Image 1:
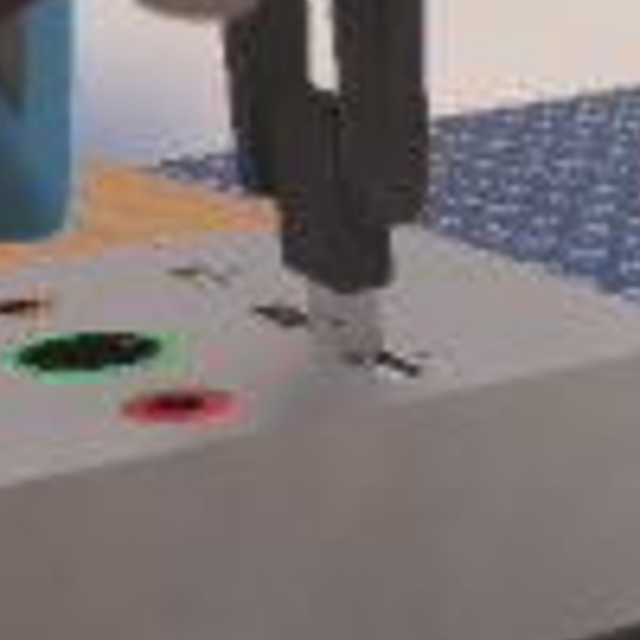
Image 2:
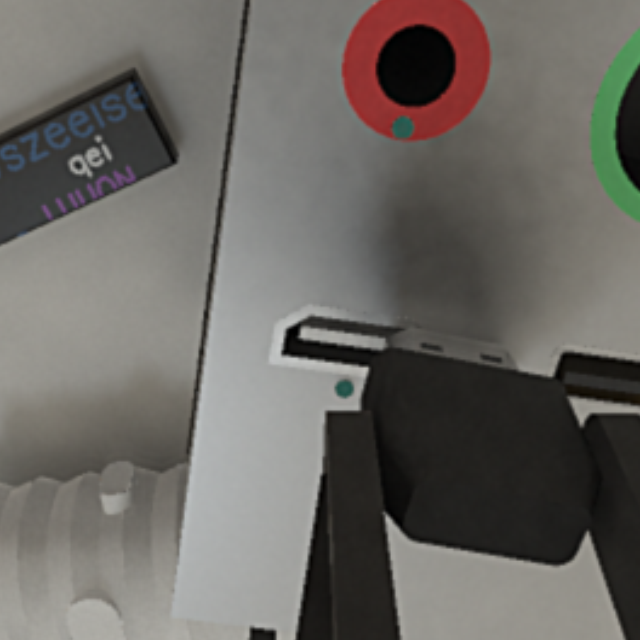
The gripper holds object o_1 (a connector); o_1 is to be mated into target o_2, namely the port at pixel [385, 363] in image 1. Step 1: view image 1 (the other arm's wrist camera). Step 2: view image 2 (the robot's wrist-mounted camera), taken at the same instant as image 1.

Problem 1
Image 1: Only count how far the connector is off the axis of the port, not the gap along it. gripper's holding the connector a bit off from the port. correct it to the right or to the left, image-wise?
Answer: to the right
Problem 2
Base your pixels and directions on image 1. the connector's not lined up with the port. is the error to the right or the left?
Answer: to the left
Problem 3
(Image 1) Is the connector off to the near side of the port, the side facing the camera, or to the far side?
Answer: far
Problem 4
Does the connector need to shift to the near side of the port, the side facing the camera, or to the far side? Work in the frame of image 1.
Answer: near
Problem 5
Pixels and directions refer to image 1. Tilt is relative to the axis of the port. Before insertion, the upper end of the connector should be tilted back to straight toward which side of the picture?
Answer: Right
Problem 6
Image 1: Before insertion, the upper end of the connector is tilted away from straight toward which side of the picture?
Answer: Left
